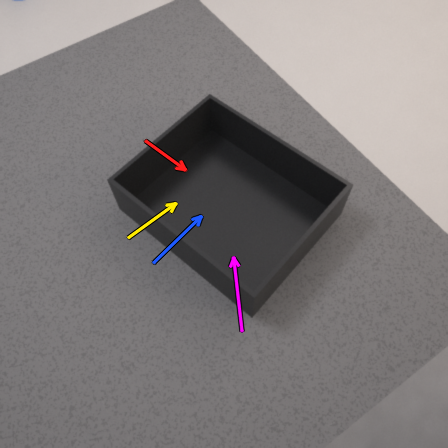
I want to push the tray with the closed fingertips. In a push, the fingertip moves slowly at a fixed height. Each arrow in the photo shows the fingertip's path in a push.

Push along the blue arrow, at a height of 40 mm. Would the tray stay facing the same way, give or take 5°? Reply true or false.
true
